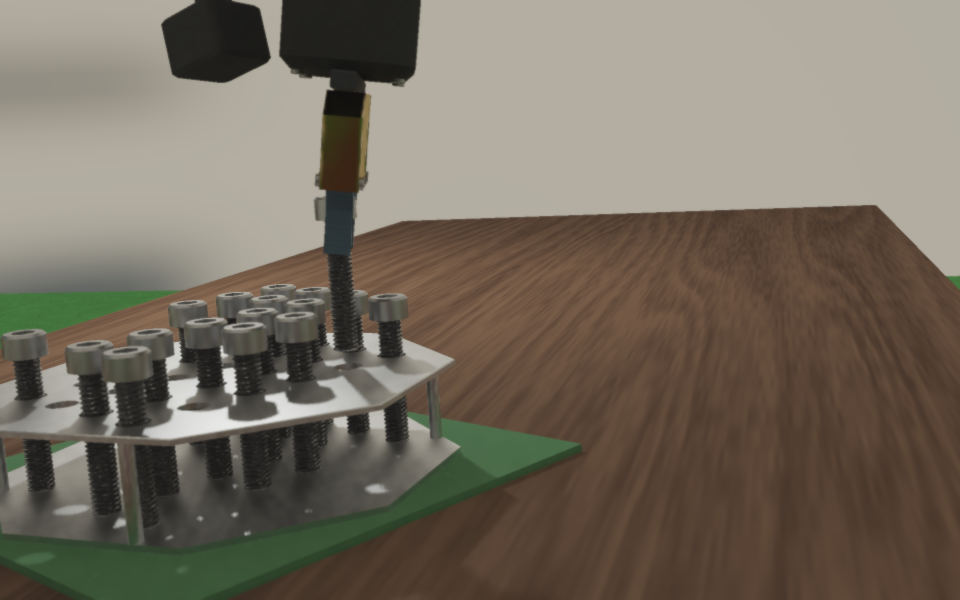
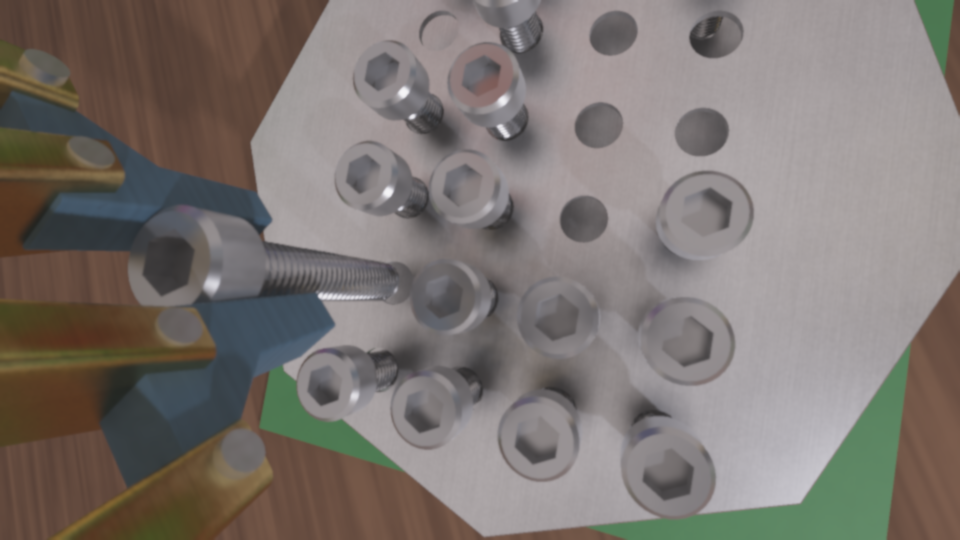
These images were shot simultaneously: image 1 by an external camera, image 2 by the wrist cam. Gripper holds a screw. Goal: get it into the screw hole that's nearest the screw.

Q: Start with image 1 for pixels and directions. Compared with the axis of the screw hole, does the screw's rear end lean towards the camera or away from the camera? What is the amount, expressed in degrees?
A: 0°
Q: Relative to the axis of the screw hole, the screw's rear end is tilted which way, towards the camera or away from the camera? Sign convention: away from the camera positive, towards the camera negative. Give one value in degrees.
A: 0
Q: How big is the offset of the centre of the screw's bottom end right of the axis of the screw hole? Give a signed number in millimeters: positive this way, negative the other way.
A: -0.1
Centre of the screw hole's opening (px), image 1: x=347, y=366
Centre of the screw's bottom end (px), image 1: x=346, y=349
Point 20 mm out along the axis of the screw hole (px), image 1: x=343, y=314
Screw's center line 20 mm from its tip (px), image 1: x=342, y=297
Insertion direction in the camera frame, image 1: [0.06, 0.99, 0.16]
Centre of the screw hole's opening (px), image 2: x=393, y=283
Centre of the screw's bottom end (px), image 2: x=382, y=281
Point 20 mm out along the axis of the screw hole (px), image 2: x=352, y=279
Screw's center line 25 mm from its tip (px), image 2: x=321, y=276
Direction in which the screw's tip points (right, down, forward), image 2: [0.26, 0.09, 0.96]
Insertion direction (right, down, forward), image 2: [0.27, 0.09, 0.96]
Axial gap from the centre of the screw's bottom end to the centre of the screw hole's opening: 6.6 mm
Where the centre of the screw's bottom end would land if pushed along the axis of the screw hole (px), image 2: x=394, y=282
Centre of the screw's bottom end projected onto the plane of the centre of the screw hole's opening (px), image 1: x=347, y=366
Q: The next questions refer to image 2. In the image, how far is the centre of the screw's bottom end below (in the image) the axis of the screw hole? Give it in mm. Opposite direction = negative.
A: -0.1
